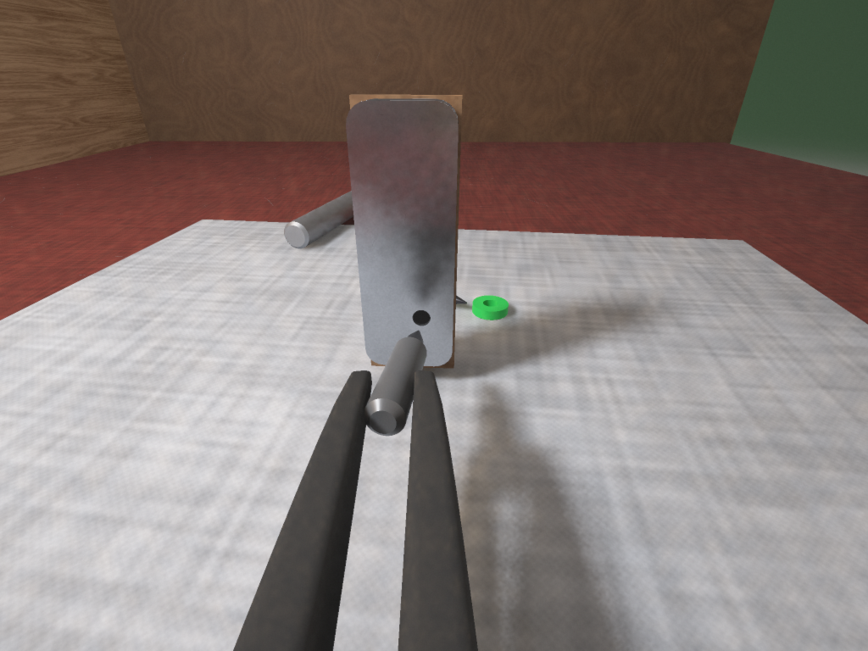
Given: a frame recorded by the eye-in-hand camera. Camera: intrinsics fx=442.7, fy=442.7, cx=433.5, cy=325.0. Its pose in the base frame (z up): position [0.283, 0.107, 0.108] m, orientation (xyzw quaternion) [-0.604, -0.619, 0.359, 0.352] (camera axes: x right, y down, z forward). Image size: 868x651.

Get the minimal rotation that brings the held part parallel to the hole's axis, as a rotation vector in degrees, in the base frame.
[0, 8, 4]

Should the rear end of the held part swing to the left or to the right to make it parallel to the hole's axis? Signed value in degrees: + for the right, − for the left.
5

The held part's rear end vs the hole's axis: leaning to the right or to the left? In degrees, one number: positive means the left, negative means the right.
5

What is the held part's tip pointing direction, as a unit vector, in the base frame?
[-0.99, 0.10, -0.13]

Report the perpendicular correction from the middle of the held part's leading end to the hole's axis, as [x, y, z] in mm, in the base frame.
[0.0, 0.3, 0.0]

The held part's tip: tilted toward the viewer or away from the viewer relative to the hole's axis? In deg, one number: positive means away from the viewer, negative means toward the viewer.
7

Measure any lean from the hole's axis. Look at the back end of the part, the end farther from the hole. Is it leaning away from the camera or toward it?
Toward it

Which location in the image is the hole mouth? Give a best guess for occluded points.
(421, 318)

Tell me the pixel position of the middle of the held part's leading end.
(418, 331)

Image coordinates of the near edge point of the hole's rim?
(422, 310)

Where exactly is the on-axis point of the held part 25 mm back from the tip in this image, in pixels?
(405, 364)

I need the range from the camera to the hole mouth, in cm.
16.1 cm

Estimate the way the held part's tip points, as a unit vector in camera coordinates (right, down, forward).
[0.12, -0.37, 0.92]

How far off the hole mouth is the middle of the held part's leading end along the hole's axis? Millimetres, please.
9.5 mm

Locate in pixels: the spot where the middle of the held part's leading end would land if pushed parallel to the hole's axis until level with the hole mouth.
(420, 318)

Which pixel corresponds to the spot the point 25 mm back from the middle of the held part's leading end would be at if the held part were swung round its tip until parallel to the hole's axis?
(411, 373)

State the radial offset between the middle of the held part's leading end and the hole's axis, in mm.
0.3
